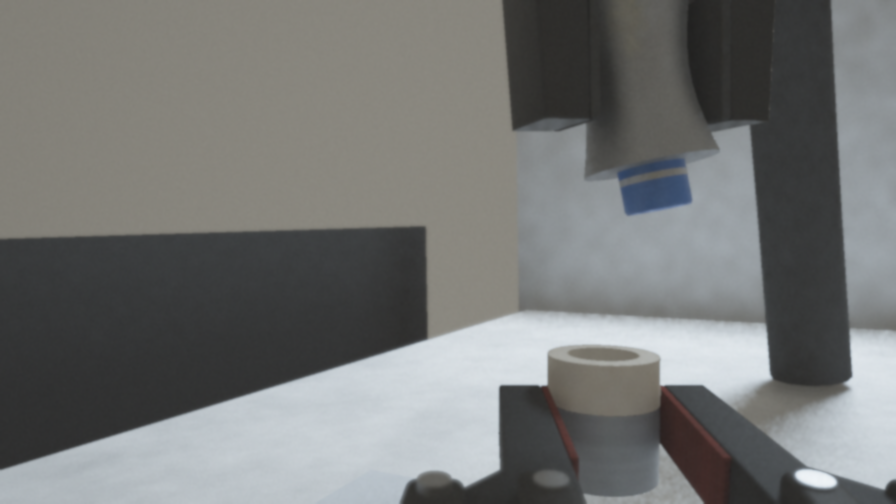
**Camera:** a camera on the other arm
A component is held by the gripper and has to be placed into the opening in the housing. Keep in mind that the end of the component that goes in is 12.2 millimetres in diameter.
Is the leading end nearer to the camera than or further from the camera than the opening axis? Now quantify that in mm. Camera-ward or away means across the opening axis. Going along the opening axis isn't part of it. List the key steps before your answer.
Leading end at [658, 209], opening at [602, 354]
Gap along the axis ≈ 28.0 mm
Pushed straight in, it lands at [656, 360]
Its miss has a component of 4.0 px nearer to the camera
Scale that way ≈ 1.01 px/mm
Offset = 4.0 / 1.01 = 4.0 mm
Answer: nearer, 4.0 mm
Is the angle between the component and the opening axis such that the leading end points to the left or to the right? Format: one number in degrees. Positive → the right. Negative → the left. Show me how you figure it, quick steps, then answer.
Leading end at [658, 209]
30 mm back along its center line: [628, 50]
If it were straight, that would be at [661, 44]
The difference has a component of 32.8 px to the left
At about 5.68 px/mm, that's 32.8 / 5.68 = 5.8 mm
Its rear end leans asin(5.8 / 30) = 11° that way, so its leading end points to the right
Answer: 11
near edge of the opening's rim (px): [601, 361]
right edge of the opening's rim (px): [639, 355]
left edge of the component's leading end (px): [626, 215]
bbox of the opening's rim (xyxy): [566, 347, 639, 361]
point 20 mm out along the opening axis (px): [604, 251]
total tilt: 11°
